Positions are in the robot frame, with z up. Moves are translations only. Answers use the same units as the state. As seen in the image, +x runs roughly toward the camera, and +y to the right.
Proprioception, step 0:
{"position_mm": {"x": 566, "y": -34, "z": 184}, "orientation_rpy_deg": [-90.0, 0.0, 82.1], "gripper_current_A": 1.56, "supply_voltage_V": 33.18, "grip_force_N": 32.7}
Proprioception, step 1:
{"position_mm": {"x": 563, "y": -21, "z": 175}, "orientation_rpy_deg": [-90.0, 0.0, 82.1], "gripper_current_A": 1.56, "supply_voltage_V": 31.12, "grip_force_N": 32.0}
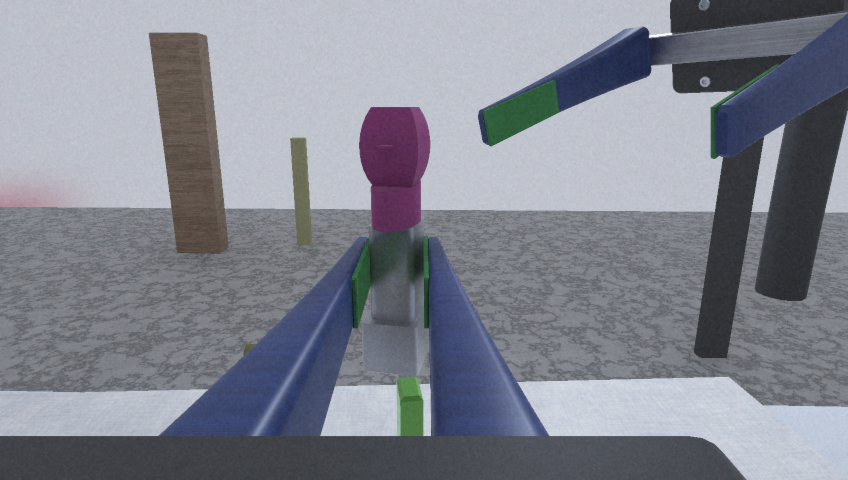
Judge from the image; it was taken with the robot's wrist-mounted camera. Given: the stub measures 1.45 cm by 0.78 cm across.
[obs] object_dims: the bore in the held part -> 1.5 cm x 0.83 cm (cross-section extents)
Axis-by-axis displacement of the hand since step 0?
{"x": -3, "y": 13, "z": -9}
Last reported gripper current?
1.56 A
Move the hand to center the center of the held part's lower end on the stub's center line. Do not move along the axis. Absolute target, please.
{"x": 563, "y": -18, "z": 175}
